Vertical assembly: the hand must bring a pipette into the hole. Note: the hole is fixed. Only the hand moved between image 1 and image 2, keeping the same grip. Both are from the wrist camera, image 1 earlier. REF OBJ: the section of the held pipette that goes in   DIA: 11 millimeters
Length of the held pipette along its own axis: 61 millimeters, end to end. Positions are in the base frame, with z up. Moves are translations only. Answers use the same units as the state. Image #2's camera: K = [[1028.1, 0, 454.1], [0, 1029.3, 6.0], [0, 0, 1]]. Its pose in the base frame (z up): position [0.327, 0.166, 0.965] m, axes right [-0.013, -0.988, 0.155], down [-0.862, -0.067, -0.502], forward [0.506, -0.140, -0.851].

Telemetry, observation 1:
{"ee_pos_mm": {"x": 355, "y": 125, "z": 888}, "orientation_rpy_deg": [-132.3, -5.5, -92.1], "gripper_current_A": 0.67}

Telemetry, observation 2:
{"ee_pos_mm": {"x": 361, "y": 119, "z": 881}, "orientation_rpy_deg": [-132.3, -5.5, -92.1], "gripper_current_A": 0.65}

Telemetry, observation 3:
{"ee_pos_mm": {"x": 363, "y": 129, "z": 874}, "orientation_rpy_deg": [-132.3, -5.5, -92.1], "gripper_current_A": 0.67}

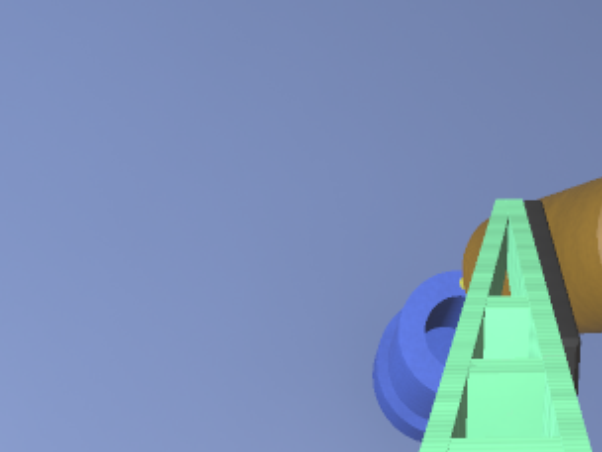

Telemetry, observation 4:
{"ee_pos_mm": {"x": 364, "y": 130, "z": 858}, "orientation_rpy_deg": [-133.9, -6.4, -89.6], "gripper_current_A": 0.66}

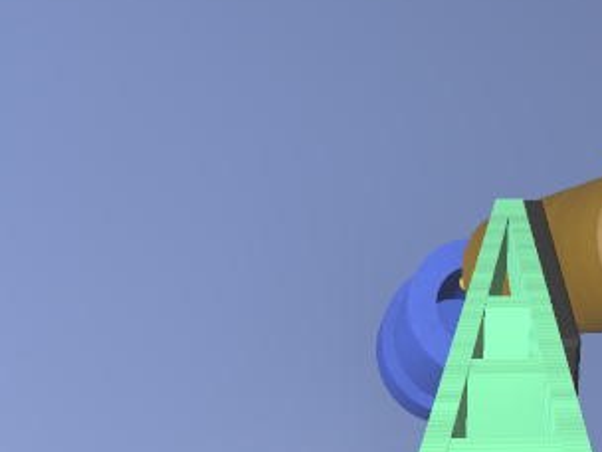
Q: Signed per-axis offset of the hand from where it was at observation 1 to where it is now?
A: {"x": 9, "y": 5, "z": -30}
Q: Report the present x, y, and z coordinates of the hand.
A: {"x": 364, "y": 130, "z": 858}
